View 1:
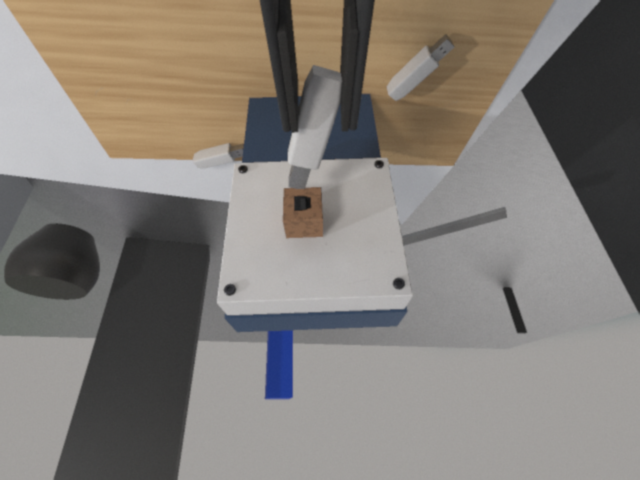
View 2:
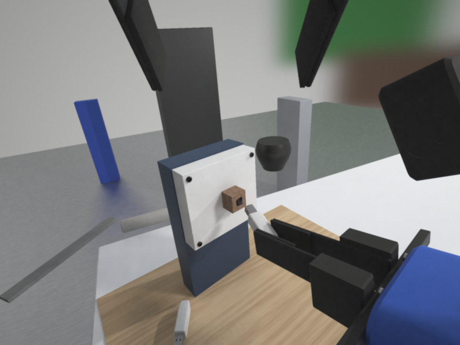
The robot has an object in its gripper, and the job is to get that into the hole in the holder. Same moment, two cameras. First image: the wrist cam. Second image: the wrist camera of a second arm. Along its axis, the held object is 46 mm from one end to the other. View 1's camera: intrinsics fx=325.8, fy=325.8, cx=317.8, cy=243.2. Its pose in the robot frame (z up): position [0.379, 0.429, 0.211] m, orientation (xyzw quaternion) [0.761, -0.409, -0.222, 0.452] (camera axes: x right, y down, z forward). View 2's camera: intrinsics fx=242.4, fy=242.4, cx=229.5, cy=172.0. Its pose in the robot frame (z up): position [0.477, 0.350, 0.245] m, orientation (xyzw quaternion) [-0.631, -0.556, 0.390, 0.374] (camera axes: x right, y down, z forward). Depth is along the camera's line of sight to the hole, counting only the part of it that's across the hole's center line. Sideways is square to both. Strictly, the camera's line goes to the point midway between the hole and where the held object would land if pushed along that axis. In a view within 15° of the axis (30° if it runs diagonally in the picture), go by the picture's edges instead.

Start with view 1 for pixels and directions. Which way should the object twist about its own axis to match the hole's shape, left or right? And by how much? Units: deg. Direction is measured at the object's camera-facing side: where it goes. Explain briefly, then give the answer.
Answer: Across its tip, its midline runs from (288, 181) to (304, 185)
Matched to the hole, that would run from (288, 182) to (304, 185)
So it's rolled about 1° left
Answer: 1 degree right
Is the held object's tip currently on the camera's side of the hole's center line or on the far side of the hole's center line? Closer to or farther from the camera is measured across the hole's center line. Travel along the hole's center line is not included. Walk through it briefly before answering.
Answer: View 1: tip at (296, 183), hole at (302, 203)
View 2: tip at (248, 207), hole at (239, 201)
Let g be the gap along the axis, d the offset away from view 1's camera, and s the offset to the right in view 1
s ≈ -1.7 mm
In view 1 it looks 8.6 mm out along the axis: 0.6 g + 0.8 d + 0.01 s = 8.6
In view 2 it looks 0.9 mm across the axis (down is positive): 0.66 d + 0.75 s = 0.9
Solving: g = 10.0 mm, d = 3.3 mm
Answer: Far side
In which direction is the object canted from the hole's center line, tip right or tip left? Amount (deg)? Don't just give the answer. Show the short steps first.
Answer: Tip at (296, 183)
30 mm back along its center line: (314, 119)
If it were straight, that would be at (290, 128)
The difference has a component of 25.7 px right
At about 2.77 px/mm, that's 25.7 / 2.77 = 9.3 mm
Its rear end leans asin(9.3 / 30) = 18° that way, so its tip points left
Answer: 18 degrees left
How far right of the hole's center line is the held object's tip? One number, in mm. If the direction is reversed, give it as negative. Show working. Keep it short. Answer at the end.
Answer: Tip at (296, 183), hole at (302, 203)
Gap along the axis ≈ 10.0 mm
Pushed straight in, it lands at (298, 197)
Its miss has a component of 3.6 px left
Scale that way ≈ 2.19 px/mm
Offset = 3.6 / 2.19 = 1.6 mm
Answer: -1.6
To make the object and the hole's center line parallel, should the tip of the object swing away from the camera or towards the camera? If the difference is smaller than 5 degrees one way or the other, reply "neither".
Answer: Away
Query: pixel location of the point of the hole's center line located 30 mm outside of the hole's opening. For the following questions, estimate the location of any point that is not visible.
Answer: (297, 155)
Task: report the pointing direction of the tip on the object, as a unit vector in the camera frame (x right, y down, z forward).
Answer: [-0.27, 0.66, 0.70]
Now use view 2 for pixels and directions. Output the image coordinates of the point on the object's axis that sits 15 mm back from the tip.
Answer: (255, 218)
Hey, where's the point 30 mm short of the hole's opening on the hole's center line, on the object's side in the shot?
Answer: (262, 214)
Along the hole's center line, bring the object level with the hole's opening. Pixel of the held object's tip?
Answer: (240, 203)
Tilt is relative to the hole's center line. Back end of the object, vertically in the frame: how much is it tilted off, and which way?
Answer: 21°, down
